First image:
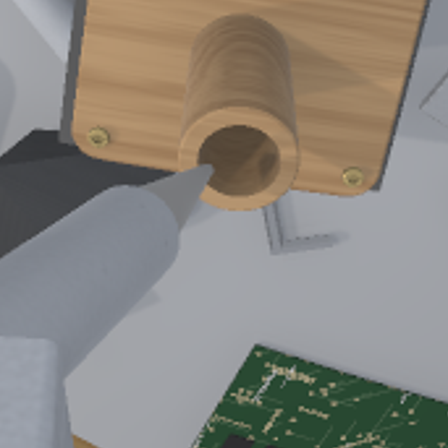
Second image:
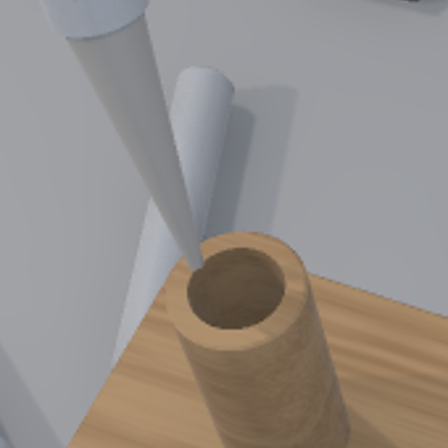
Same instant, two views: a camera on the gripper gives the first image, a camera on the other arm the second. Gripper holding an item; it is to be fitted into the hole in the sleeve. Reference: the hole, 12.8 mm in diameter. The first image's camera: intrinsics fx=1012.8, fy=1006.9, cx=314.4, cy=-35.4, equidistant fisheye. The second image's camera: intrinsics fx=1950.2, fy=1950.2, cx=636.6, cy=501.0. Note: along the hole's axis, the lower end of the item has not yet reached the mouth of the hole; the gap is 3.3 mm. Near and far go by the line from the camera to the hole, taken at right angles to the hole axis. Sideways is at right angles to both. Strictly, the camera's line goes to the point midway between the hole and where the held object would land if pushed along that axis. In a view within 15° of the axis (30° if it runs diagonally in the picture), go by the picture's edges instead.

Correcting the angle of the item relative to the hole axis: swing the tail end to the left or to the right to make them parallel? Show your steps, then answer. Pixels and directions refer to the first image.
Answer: Tip at (207, 169)
50 mm back along its center line: (90, 268)
If it were straight, that would be at (194, 400)
The difference has a component of 104.3 px to the left
At about 9.51 px/mm, that's 104.3 / 9.51 = 11.0 mm
Its tail end leans asin(11.0 / 50) = 13° that way, so its tip points to the right
Answer: Right
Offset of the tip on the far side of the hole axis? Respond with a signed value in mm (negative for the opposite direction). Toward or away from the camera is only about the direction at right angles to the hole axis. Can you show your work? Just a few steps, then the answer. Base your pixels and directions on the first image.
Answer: The first image: tip at (207, 169), hole at (239, 161)
The second image: tip at (196, 265), hole at (236, 288)
Let g be the gap along the axis, d the offset away from the first image's camera, and s the offset to the right in the first image
s ≈ -4.8 mm
In the first image it looks 1.3 mm out along the axis: 0.5 g + 0.87 d + 0.03 s = 1.3
In the second image it looks 4.3 mm out along the axis: 0.58 g - 0.67 d - 0.46 s = 4.3
Solving: g = 3.3 mm, d = -0.2 mm
Answer: -0.2
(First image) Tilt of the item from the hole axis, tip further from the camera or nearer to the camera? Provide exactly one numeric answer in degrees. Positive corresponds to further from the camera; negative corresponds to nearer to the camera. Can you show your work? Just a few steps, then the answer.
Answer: Tip at (207, 169)
50 mm back along its center line: (90, 268)
If it were straight, that would be at (194, 400)
The difference has a component of 105.2 px nearer to the camera
At about 7.12 px/mm, that's 105.2 / 7.12 = 14.8 mm
Its tail end leans asin(14.8 / 50) = 17° that way, so its tip points further from the camera
Answer: 17
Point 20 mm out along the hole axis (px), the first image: (238, 234)
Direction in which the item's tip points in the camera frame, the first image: [0.14, -0.01, 0.99]
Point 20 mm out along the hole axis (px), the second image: (203, 196)
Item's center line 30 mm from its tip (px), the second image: (118, 61)
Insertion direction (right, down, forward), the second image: [0.01, 0.46, 0.89]
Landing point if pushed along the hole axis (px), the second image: (202, 279)
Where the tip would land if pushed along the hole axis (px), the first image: (207, 159)
